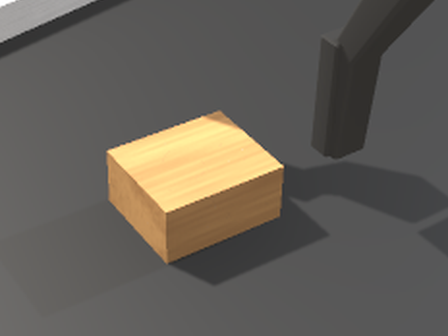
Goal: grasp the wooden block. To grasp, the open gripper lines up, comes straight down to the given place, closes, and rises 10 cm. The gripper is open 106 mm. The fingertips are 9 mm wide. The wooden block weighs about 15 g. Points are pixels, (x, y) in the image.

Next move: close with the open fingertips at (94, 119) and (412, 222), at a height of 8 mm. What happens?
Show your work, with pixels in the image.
Way in: clear.
The fingers overlap it by 10 mm from their tips.
They only catch its edge, so the first finger pushes it aside.
Answer: A finger catches its edge, and pushes it aside.
